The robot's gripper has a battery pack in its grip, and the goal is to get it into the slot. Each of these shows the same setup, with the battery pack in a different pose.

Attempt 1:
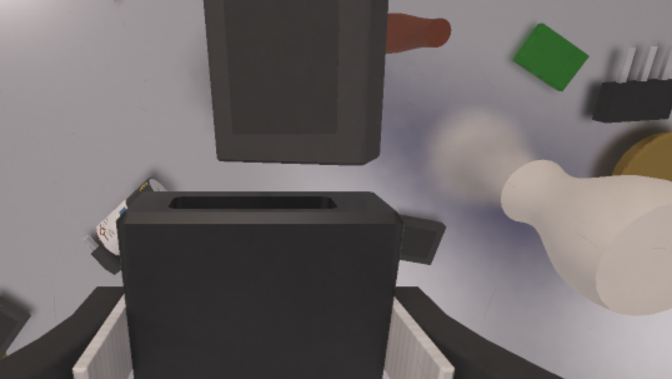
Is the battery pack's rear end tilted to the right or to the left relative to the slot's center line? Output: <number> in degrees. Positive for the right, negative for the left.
-4
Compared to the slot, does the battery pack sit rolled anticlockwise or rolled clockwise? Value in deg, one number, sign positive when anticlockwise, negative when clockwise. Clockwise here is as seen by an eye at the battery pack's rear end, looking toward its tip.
-32
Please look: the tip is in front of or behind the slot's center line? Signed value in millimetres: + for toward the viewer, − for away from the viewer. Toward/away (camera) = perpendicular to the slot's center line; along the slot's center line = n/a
-0.8
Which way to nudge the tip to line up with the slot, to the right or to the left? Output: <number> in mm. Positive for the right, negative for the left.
-7.6

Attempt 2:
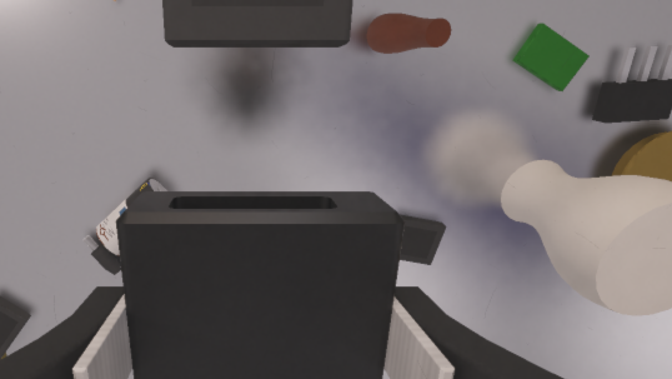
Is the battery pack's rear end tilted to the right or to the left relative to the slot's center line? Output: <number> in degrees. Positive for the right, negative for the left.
0
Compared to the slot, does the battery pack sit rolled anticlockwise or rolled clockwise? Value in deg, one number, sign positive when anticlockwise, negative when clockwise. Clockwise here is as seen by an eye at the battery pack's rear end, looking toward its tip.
0
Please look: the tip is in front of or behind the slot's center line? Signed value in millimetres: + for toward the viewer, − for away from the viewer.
0.5
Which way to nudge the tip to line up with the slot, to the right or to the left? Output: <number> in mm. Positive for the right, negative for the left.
-0.5

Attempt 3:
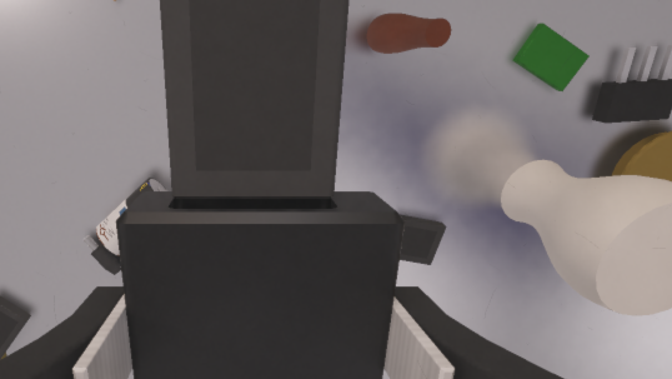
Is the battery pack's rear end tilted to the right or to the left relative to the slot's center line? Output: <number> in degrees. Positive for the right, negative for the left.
0
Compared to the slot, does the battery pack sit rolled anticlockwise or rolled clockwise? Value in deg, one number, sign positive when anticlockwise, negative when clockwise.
0
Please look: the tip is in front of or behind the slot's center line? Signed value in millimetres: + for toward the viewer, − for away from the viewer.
0.0
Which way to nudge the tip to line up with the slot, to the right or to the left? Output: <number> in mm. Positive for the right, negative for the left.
0.0

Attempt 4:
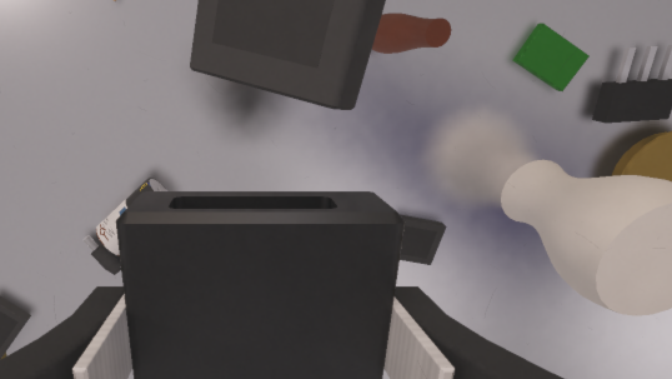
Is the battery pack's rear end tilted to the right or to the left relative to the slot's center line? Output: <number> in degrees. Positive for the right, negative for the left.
12
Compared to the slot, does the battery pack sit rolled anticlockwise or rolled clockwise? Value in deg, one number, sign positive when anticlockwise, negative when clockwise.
-31
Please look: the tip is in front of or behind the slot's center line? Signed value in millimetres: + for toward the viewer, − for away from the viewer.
-0.7
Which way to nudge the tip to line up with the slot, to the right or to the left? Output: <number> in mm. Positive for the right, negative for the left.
-2.8

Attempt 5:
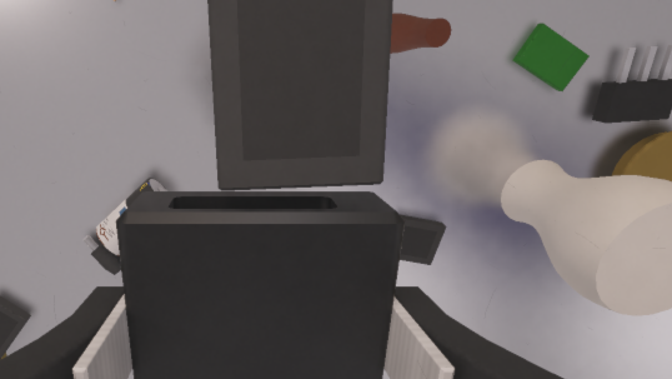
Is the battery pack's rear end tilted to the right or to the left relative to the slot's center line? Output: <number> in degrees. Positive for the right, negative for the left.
-3
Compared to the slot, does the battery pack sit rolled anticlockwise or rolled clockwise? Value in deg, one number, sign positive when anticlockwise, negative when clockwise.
0
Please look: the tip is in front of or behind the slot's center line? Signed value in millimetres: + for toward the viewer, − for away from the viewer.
0.2
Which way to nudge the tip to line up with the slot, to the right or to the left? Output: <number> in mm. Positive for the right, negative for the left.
-8.5

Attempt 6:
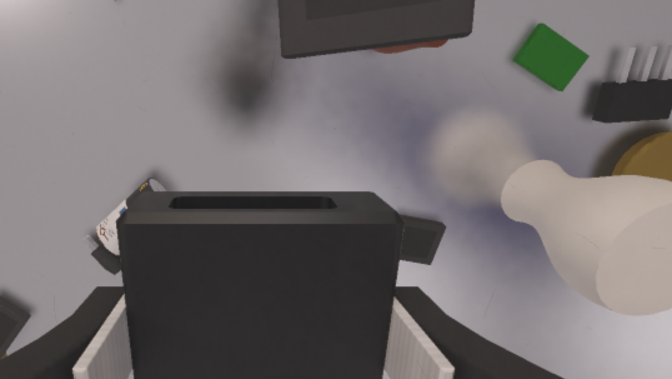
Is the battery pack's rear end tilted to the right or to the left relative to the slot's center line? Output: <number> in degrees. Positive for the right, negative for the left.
-6
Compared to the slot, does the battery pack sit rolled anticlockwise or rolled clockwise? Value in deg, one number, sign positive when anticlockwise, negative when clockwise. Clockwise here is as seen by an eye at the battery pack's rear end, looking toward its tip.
-17
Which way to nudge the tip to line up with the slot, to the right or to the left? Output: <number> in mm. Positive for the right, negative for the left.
-19.7

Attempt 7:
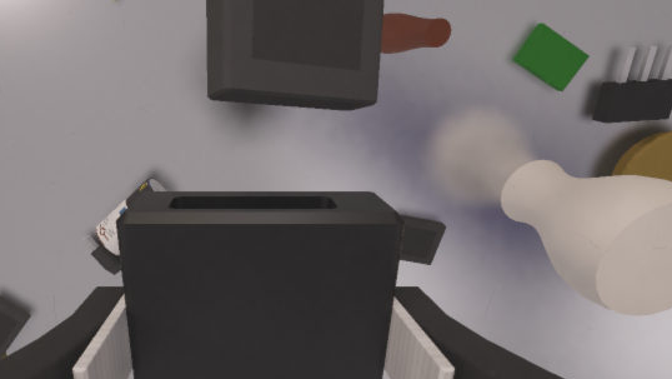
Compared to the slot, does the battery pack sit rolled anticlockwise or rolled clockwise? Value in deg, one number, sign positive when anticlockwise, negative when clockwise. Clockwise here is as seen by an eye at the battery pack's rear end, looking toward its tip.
23
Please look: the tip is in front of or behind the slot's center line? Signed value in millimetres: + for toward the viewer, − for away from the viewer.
-0.4
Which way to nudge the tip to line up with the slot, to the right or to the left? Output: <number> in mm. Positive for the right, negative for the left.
-7.1

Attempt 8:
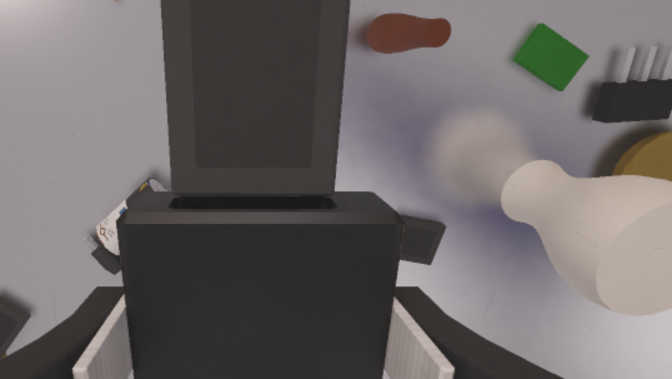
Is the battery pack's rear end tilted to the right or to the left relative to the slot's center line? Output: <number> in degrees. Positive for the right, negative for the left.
0
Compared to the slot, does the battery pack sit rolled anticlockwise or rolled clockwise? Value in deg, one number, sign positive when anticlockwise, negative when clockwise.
0
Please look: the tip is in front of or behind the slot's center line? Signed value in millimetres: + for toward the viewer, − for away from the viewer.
0.1
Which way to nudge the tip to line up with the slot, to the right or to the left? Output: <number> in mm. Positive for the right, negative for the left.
0.0
